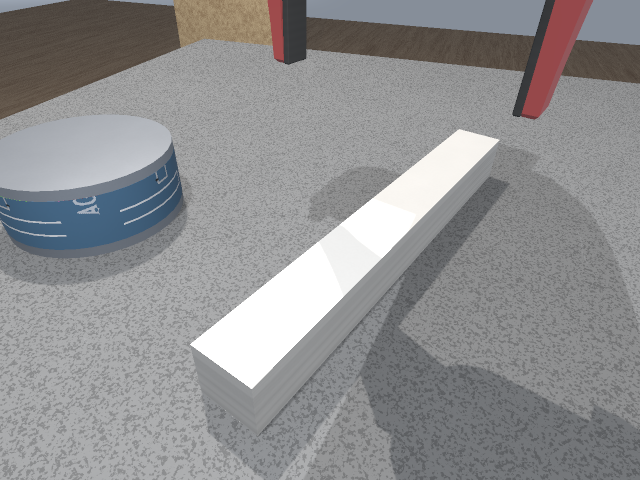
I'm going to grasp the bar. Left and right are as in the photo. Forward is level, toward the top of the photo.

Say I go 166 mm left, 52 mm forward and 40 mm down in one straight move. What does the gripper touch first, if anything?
Nothing
